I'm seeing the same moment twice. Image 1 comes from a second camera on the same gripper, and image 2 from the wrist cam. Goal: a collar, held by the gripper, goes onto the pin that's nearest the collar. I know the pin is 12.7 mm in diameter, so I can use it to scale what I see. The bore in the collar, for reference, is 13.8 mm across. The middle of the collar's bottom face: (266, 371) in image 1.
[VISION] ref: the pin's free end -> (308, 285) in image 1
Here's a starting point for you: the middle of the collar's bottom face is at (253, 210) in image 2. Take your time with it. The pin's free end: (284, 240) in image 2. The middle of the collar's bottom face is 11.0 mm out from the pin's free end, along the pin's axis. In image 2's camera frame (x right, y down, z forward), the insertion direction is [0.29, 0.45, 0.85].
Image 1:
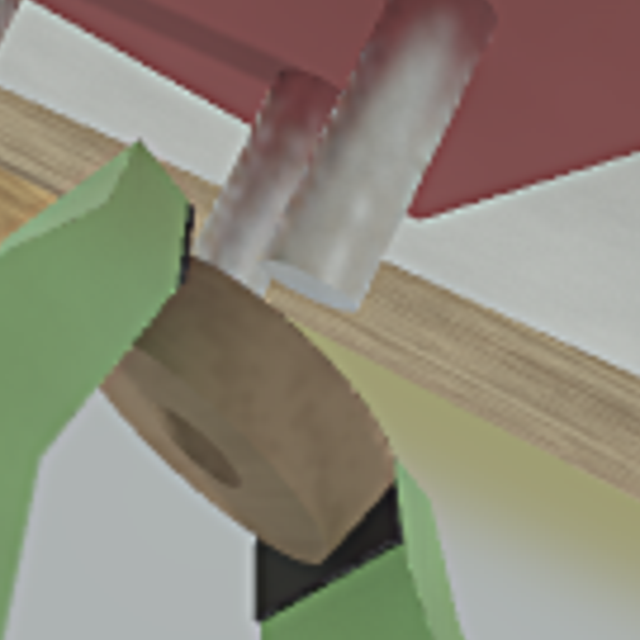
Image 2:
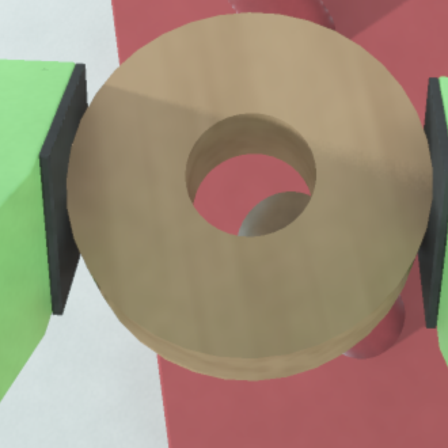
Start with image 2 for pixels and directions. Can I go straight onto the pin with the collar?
Not yet. Swing the collar's back end 19 deg left, pivoting on its leading end. Then guide it straight on.
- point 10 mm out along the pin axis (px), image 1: (270, 363)
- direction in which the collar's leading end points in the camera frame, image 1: [0.67, -0.72, 0.20]
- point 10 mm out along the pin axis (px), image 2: (257, 213)
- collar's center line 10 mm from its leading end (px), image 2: (251, 180)
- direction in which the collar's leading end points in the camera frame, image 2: [-0.04, 0.44, 0.90]
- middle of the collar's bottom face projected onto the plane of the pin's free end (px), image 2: (283, 239)
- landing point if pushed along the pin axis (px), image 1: (308, 286)

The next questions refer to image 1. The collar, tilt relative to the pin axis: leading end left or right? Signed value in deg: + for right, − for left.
16

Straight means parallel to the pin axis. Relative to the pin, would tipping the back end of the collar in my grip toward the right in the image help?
Yes

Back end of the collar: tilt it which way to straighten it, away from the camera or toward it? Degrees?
Away from the camera, 10°
